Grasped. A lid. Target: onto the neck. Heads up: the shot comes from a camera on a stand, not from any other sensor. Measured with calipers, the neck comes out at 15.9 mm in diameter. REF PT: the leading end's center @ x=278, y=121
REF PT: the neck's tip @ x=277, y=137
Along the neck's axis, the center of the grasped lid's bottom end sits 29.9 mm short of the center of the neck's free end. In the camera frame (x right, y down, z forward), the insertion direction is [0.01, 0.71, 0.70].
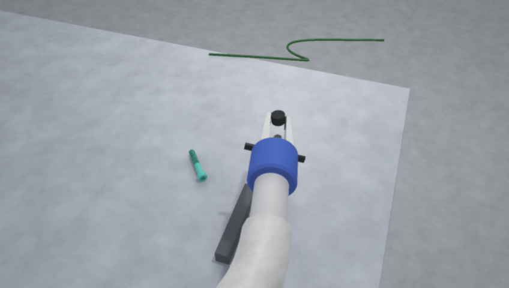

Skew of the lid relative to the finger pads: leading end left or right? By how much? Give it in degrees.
16 deg right
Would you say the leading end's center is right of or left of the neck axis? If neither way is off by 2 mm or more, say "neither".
neither
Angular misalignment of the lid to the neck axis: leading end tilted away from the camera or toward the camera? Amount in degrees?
0 deg
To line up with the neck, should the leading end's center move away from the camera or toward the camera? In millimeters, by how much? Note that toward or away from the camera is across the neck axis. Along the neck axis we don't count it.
Unclear from this view: somewhere between 13.0 mm toward and 2.0 mm toward. A closer look or another angle would help.
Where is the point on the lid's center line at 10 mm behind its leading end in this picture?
x=278, y=117
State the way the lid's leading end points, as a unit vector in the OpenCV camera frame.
[0.07, 0.72, 0.69]
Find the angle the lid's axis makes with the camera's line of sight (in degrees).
49
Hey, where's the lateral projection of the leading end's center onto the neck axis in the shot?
x=278, y=123
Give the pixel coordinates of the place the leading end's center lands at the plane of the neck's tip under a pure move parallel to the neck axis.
x=277, y=134
